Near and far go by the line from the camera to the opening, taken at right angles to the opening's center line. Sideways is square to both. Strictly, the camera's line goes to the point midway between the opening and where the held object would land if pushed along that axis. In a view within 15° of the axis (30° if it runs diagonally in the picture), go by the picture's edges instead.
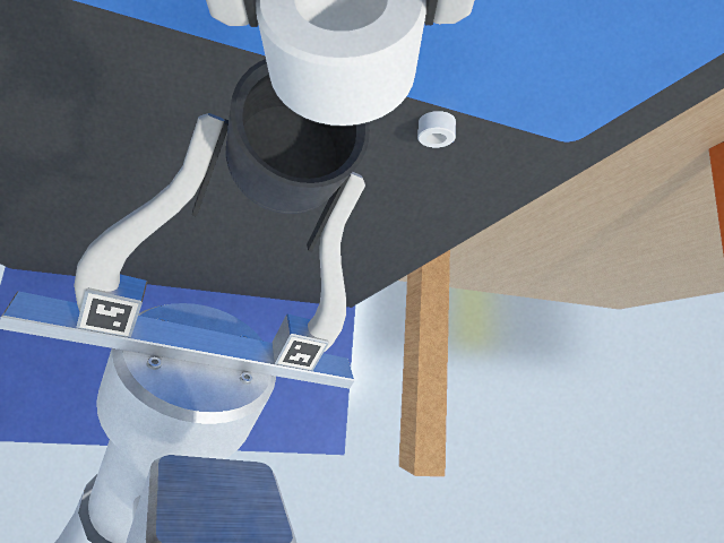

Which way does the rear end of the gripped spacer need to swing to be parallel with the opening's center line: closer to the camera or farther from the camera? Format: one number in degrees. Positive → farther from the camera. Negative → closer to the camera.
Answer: -6

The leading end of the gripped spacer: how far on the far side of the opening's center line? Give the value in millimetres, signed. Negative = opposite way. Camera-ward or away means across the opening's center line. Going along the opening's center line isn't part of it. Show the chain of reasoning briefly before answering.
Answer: Leading end at (342, 66), opening at (303, 119)
Gap along the axis ≈ 28.9 mm
Pushed straight in, it lands at (311, 128)
Its miss has a component of 3.4 px closer to the camera
Scale that way ≈ 3.3 px/mm
Offset = 3.4 / 3.3 = 1.0 mm
=> -1.0
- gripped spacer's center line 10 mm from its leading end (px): (341, 25)
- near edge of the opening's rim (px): (279, 168)
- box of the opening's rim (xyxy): [243, 65, 358, 175]
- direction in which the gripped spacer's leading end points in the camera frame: [-0.01, 0.38, 0.93]
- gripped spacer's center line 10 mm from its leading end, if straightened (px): (357, 36)
